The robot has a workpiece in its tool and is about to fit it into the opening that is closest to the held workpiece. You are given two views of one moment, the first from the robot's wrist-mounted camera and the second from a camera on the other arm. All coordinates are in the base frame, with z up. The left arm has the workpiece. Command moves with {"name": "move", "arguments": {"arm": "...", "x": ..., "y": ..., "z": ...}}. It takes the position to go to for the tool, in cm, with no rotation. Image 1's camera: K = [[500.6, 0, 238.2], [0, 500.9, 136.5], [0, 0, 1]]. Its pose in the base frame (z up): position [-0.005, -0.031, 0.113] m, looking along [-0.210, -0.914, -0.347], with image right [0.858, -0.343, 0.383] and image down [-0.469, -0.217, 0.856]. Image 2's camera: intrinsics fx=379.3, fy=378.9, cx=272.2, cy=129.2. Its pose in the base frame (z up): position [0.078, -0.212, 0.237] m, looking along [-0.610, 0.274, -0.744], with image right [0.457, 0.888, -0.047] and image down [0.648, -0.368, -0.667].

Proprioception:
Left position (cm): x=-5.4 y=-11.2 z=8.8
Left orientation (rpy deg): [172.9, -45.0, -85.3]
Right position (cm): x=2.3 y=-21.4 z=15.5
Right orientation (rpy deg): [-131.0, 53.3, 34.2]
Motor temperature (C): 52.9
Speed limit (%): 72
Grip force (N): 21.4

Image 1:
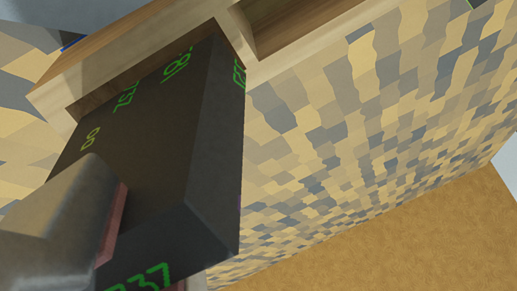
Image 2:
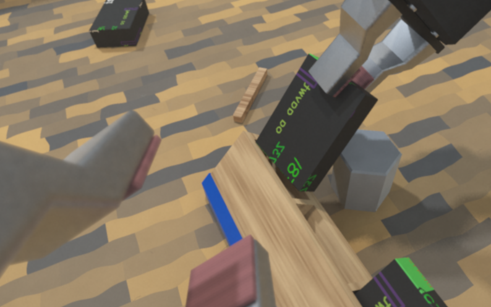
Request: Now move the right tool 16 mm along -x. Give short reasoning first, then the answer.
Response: Now at x=2.3 y=-21.4 z=15.5
Move by x=-1.6 y=0.0 z=0.0
x: 2.3 - 1.6 = 0.7
y: -21.4 + 0.0 = -21.4
z: 15.5 + 0.0 = 15.5
Answer: {"name": "move", "arguments": {"arm": "right", "x": 0.7, "y": -21.4, "z": 15.5}}
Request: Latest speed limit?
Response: 72%
